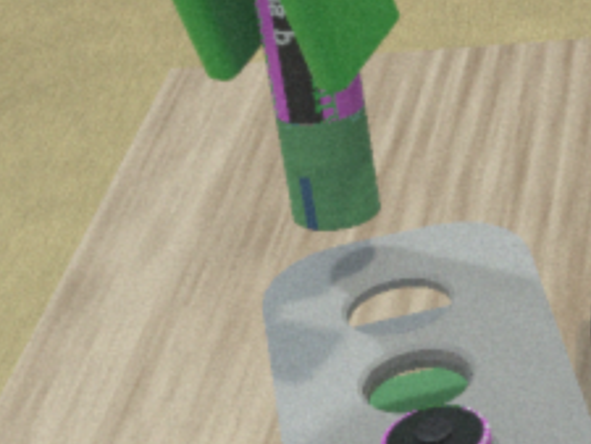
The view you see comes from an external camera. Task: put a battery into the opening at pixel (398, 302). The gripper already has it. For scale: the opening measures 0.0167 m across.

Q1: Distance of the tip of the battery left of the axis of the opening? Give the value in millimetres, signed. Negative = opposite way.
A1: 6.3
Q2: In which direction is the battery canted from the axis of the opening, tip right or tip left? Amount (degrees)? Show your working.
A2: Tip at [337, 214]
20 mm back along its center line: [318, 100]
If it were straight, that would be at [311, 106]
The difference has a component of 8.0 px right
At about 6.41 px/mm, that's 8.0 / 6.41 = 1.2 mm
Its rear end leans asin(1.2 / 20) = 3° that way, so its tip points left
So: 3° left
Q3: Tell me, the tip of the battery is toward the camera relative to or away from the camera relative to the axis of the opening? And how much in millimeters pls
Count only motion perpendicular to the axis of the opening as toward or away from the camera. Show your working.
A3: Tip at [337, 214], opening at [398, 302]
Gap along the axis ≈ 8.9 mm
Pushed straight in, it lands at [348, 259]
Its miss has a component of 53.1 px away from the camera
Scale that way ≈ 3.2 px/mm
Offset = 53.1 / 3.2 = 16.6 mm
So: 16.6 mm away
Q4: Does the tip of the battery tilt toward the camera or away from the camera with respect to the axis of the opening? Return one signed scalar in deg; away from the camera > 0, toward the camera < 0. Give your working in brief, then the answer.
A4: If it were straight, the battery would be seen about 60° from end-on
It's seen about 66° from end-on
Its rear end leans 66 - 60 = 6° away from the camera, so its tip points toward the camera
So: -6
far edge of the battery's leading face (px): [333, 197]
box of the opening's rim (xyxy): [346, 274, 449, 332]
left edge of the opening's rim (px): [346, 314]
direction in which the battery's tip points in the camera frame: [0.05, 0.88, 0.47]
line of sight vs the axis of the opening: 58°
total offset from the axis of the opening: 17.7 mm
